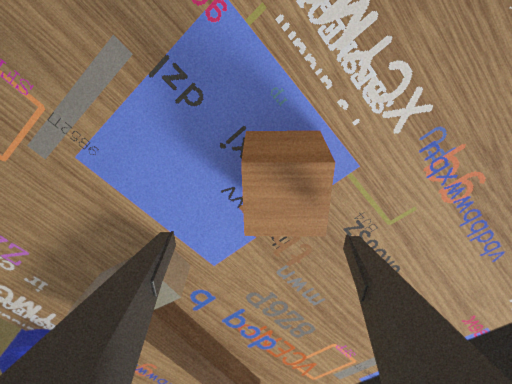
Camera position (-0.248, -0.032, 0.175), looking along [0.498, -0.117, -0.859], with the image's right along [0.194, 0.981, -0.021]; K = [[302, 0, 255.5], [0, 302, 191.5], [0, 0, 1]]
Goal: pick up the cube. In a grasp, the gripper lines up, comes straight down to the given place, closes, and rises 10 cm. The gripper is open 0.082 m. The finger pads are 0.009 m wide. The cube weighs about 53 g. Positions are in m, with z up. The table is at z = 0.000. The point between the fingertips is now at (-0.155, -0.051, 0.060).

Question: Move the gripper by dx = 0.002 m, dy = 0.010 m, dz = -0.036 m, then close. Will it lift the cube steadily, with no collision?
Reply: Yes.
